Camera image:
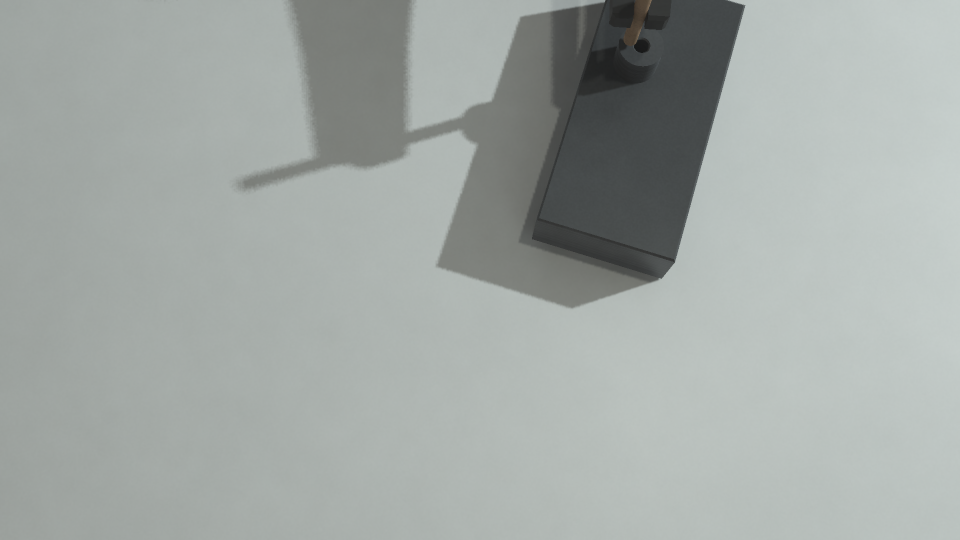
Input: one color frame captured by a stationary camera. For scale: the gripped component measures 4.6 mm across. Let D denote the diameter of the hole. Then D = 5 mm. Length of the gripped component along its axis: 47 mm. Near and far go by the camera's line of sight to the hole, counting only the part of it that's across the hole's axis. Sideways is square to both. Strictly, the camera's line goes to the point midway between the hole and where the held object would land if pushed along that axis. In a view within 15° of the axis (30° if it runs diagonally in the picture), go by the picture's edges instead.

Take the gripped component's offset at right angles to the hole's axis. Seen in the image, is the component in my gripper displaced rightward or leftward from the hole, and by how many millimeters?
Leftward, 4.2 mm
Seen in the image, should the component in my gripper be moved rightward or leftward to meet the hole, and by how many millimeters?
Rightward, 4.2 mm
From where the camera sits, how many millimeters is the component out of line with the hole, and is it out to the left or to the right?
4.2 mm, to the left
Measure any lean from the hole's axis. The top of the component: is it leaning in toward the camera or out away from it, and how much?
In toward the camera, 7 degrees
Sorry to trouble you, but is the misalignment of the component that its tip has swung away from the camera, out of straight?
Yes
